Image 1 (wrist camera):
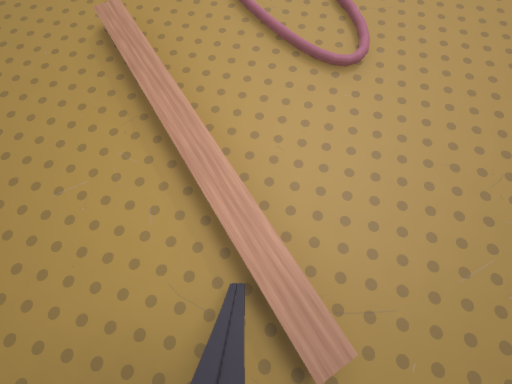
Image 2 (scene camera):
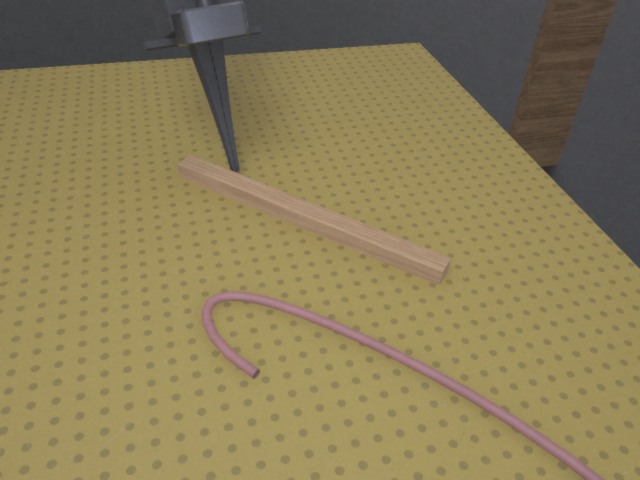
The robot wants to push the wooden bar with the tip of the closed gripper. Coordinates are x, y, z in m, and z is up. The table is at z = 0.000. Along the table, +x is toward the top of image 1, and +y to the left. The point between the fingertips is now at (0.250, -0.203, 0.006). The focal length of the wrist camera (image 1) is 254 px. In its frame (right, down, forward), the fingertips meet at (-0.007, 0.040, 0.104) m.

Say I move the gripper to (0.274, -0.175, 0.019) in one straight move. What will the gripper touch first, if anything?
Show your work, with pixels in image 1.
Path of the gripper's tip: (237, 289) to (166, 223)
Height above the table: 0.006 m to 0.019 m
Nothing is in the way.
Answer: Nothing

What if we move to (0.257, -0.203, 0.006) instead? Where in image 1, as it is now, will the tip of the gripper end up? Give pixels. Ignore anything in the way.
(238, 271)
